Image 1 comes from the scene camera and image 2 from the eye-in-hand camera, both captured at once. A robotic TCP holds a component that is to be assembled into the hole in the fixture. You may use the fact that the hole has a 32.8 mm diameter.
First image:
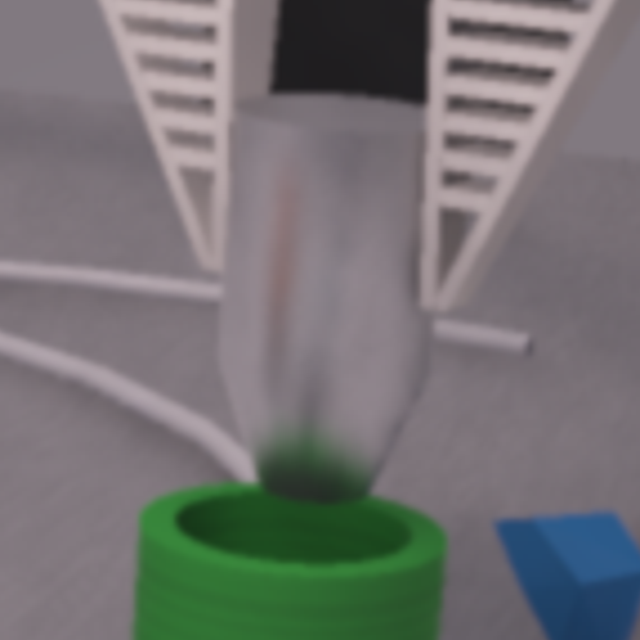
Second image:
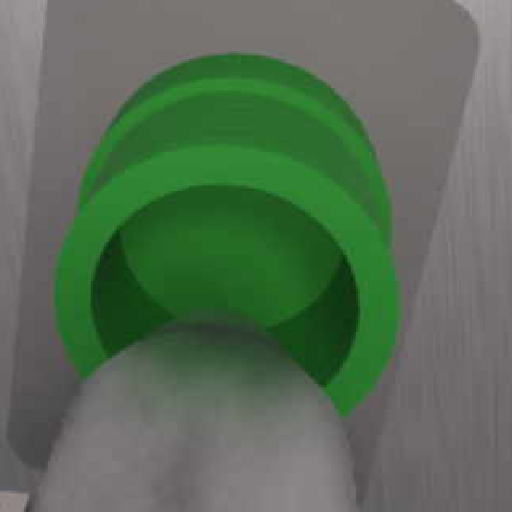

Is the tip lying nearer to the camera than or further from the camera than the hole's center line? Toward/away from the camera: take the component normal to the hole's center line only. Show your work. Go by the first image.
The first image: tip at x=314, y=486, hole at x=293, y=526
The second image: tip at x=215, y=364, hole at x=223, y=309
Let g be the gap along the axis, d the offset away from the first image's camera, and s the offset to the right in the first image
s ≈ 2.4 mm
In the first image it looks 5.6 mm out along the axis: 0.96 g + 0.29 d = 5.6
In the second image it looks 6.6 mm out along the axis: 0.5 g + 0.77 d + 0.39 s = 6.6
Solving: g = 4.5 mm, d = 4.4 mm
Answer: further
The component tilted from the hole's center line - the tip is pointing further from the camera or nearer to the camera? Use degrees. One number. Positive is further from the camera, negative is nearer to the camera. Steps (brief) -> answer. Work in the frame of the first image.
If it were straight, the component would be seen about 74° from end-on
It's seen about 73° from end-on
Its back end leans 74 - 73 = 1° nearer to the camera, so its tip points further from the camera
Answer: 1
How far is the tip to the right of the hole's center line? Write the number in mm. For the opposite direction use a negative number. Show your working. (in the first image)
Tip at x=314, y=486, hole at x=293, y=526
Gap along the axis ≈ 4.6 mm
Pushed straight in, it lands at x=311, y=518
Its miss has a component of 17.7 px to the right
Scale that way ≈ 7.29 px/mm
Offset = 17.7 / 7.29 = 2.4 mm
Answer: 2.4
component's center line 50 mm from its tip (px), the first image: x=343, y=123
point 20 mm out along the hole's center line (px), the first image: x=303, y=383
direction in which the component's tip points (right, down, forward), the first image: [-0.07, 0.96, 0.29]
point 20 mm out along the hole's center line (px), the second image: x=212, y=409
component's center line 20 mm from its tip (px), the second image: x=201, y=480
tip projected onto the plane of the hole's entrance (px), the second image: x=217, y=343
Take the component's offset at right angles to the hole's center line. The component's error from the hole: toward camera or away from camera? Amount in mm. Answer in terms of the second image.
Away from camera, 4.9 mm.
